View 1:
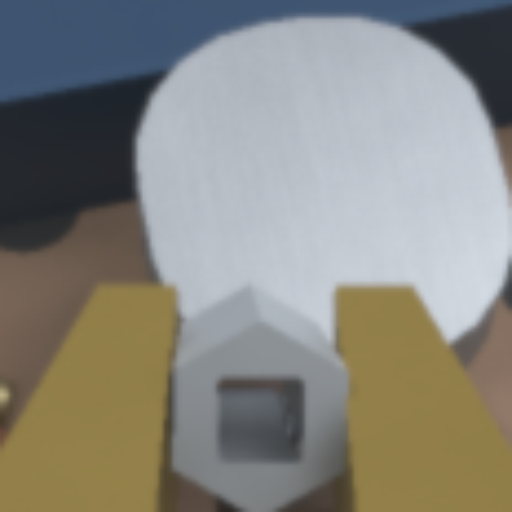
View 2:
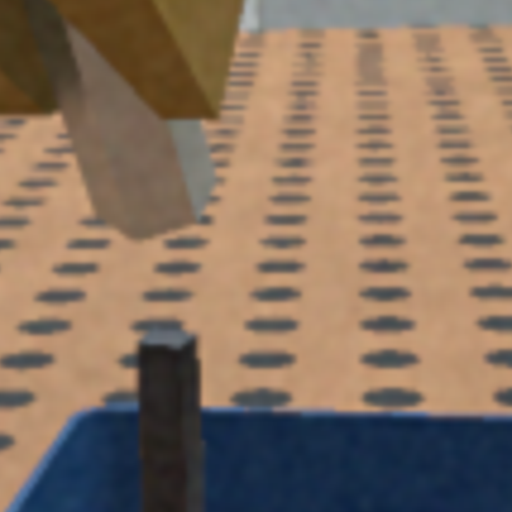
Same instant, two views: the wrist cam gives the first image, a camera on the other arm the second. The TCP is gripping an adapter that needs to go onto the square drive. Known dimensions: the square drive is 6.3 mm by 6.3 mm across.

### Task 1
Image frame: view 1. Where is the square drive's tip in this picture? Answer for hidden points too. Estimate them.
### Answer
[246, 415]
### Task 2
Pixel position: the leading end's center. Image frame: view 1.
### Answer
[249, 361]
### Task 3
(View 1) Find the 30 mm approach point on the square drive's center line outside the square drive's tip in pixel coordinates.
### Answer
[251, 293]
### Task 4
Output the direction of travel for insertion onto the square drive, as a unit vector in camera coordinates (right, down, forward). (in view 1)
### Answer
[-0.02, 0.41, 0.91]
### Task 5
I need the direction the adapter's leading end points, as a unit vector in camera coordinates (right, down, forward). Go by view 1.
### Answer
[-0.02, -0.10, 1.00]
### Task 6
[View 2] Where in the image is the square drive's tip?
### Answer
[167, 337]
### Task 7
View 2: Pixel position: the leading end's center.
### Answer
[157, 200]
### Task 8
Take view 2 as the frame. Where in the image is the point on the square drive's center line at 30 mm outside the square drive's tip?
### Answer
[158, 99]
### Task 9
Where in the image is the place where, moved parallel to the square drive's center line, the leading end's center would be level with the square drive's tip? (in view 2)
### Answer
[162, 340]
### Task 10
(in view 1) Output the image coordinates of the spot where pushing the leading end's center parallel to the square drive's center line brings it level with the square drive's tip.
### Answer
[246, 429]
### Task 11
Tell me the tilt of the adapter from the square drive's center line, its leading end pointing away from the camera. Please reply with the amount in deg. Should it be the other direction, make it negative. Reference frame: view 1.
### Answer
30
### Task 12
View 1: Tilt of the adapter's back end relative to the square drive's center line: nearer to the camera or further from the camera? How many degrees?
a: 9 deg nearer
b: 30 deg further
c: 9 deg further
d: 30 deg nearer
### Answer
d
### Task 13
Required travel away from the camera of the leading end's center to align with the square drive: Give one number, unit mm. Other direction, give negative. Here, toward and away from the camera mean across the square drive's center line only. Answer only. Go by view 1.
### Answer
1.6
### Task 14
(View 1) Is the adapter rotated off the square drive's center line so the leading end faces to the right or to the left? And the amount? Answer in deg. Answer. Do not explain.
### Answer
1 deg left
